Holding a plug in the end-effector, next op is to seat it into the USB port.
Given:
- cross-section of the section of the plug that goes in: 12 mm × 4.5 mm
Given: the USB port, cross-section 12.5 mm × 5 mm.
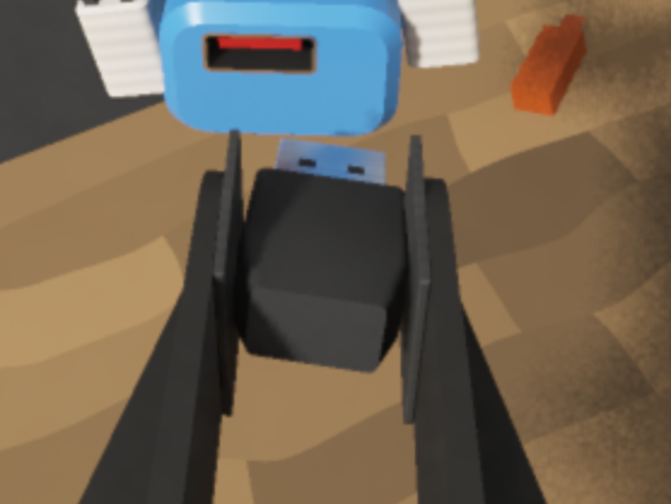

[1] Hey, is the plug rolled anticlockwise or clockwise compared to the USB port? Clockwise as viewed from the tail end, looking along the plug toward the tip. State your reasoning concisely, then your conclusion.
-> Across its tip, its midline runs from [278, 154] to [383, 169]
Matched to the USB port, that would run from [278, 159] to [384, 165]
So it's rolled about 6° clockwise
Final answer: clockwise
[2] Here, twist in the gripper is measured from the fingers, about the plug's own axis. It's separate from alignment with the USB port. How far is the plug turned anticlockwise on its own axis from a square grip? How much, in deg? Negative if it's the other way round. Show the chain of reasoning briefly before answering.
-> Across its tip, its midline runs from [278, 154] to [383, 169]
Square in the fingers, that would run from [278, 159] to [384, 164]
So it's rolled about 6° clockwise
Final answer: -6
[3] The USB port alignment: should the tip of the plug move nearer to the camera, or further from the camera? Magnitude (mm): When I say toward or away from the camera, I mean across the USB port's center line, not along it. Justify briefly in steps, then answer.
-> Tip at [331, 162], USB port at [259, 53]
Gap along the axis ≈ 10.4 mm
Pushed straight in, it lands at [332, 99]
Its miss has a component of 41.5 px further from the camera
Scale that way ≈ 6.3 px/mm
Offset = 41.5 / 6.3 = 6.6 mm
Final answer: nearer, 6.6 mm
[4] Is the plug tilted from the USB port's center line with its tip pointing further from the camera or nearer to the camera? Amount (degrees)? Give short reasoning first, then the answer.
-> If it were straight, the plug would be seen about 46° from end-on
It's seen about 26° from end-on
Its tail end leans 46 - 26 = 20° nearer to the camera, so its tip points further from the camera
Final answer: further, 20°
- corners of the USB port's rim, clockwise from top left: [205, 35], [313, 38], [312, 71], [207, 68]
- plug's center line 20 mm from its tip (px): [322, 253]
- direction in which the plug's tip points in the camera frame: [0.09, -0.30, 0.95]
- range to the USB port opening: 12.9 cm
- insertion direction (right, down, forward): [0.05, -0.61, 0.79]
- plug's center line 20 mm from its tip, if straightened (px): [328, 309]
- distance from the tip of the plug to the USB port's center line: 11.1 mm
